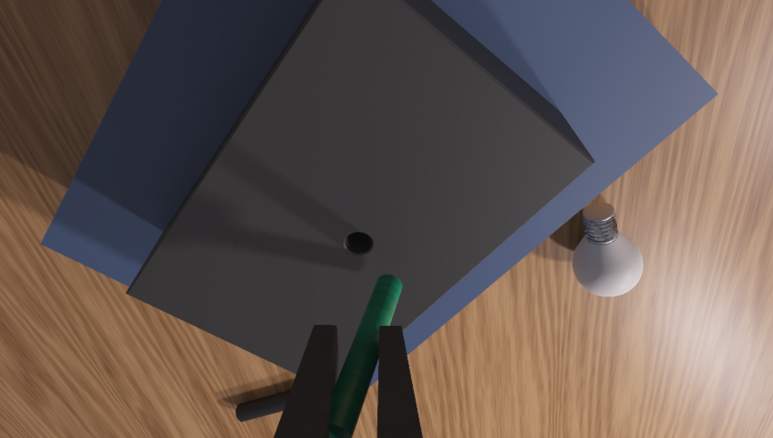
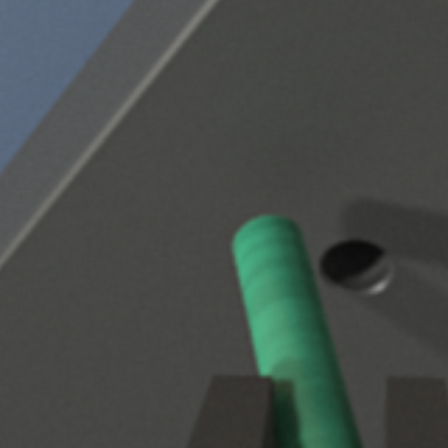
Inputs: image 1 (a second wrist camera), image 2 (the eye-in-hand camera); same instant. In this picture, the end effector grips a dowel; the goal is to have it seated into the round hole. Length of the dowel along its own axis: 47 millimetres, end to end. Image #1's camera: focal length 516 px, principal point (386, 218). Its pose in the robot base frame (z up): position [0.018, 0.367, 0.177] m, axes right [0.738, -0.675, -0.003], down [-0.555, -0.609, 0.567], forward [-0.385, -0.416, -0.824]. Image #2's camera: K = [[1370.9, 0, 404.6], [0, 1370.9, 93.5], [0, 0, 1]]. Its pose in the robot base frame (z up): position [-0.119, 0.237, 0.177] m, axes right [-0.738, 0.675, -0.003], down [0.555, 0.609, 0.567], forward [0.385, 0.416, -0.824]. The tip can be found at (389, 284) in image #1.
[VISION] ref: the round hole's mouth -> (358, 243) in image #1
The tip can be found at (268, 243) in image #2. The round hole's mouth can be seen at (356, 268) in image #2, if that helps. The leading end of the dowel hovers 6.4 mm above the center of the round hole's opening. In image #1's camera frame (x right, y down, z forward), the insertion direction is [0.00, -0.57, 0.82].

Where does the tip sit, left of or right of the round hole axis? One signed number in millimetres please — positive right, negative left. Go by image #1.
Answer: 9.0
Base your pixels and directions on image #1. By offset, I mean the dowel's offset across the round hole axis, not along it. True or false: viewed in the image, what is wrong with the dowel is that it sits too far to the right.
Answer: True
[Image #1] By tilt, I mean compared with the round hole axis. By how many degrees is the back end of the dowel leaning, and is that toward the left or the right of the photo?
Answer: 14°, toward the left.
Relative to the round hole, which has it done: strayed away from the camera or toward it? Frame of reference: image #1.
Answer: away
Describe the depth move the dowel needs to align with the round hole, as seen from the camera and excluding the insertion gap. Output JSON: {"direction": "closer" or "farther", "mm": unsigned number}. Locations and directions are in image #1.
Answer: {"direction": "closer", "mm": 8.7}
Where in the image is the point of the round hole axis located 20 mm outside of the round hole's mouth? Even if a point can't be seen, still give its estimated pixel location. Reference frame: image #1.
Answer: (354, 293)
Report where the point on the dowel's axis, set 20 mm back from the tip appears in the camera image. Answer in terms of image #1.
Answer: (369, 338)
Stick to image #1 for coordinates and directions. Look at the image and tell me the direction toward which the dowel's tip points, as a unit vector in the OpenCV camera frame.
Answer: [0.24, -0.56, 0.79]
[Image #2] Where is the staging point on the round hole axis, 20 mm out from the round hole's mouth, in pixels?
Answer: (349, 404)
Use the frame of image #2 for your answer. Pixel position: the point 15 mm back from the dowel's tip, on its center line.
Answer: (294, 344)
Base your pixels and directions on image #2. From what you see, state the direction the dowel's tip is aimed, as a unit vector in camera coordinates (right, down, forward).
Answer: [-0.24, -0.54, 0.80]
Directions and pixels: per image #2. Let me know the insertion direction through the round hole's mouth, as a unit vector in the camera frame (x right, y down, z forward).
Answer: [0.00, -0.57, 0.82]
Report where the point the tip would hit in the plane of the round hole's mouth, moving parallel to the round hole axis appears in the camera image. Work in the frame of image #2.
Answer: (274, 203)
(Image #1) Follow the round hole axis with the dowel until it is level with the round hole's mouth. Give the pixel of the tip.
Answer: (389, 269)
